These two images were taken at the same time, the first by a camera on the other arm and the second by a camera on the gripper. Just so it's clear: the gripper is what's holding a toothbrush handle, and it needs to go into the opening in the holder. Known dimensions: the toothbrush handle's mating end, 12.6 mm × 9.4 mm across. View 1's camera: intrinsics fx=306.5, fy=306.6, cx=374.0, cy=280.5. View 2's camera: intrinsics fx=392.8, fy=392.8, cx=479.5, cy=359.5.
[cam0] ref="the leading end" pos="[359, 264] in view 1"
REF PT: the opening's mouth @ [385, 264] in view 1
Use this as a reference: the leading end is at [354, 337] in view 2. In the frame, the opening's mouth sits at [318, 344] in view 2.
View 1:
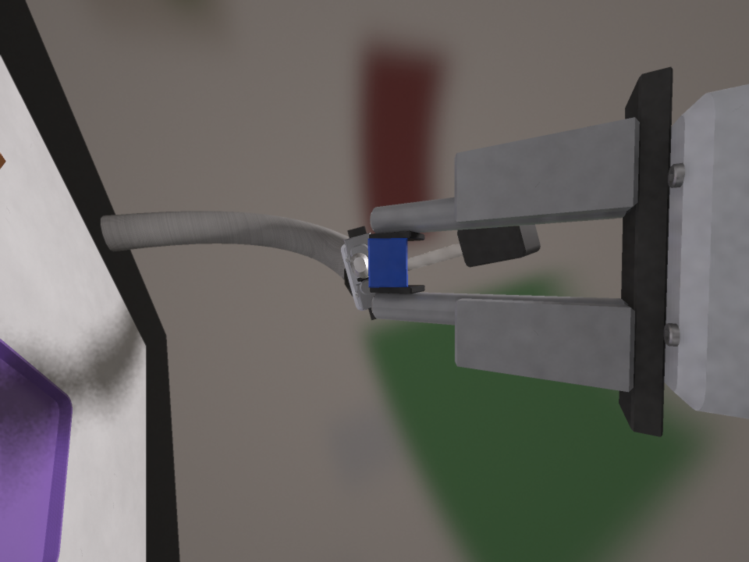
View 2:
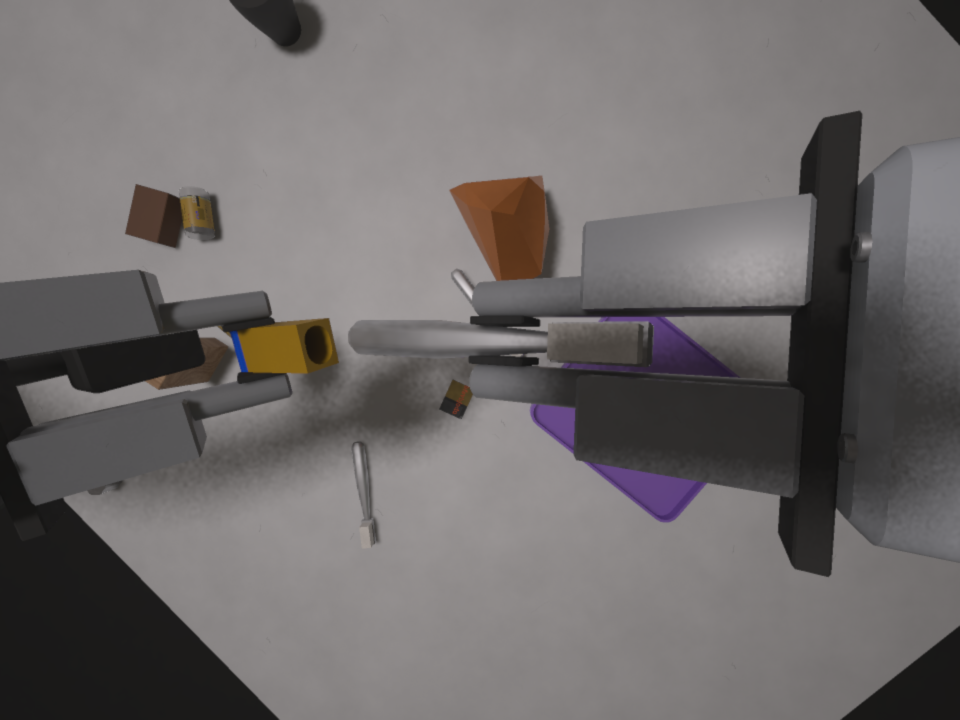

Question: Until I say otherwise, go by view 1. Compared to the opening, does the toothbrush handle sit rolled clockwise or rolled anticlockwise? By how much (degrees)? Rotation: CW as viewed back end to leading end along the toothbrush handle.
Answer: clockwise, 14°
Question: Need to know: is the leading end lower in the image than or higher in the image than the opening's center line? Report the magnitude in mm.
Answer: lower, 0.2 mm
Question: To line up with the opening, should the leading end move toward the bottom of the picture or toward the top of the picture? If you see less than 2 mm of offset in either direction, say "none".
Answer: none
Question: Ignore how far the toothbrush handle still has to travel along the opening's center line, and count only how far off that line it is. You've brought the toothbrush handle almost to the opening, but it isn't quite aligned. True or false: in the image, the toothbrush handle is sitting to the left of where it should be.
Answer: True
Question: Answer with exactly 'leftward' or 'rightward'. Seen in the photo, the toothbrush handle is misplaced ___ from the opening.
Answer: leftward
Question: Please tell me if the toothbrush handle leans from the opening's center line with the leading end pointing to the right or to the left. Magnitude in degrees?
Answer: 0°
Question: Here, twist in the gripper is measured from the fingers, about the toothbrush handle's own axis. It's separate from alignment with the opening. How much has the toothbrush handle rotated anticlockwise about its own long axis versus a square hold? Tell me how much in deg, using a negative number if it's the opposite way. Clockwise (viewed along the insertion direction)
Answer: 0
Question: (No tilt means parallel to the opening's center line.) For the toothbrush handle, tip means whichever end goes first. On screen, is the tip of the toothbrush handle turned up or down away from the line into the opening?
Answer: up
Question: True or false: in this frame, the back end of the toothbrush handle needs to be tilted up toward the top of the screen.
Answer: True
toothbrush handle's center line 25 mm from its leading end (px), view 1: [362, 267]
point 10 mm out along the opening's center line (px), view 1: [384, 264]
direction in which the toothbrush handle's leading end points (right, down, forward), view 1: [-0.01, -0.01, -1.00]
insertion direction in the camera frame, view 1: [-0.01, 0.04, -1.00]
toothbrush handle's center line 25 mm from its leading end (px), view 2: [406, 338]
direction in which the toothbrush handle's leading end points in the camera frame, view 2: [-0.87, -0.05, 0.49]
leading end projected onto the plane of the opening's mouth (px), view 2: [345, 337]
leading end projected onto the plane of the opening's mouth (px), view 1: [359, 264]
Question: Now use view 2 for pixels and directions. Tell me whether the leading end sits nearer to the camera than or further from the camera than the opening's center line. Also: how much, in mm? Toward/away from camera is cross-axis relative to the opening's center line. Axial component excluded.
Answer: further, 12.2 mm
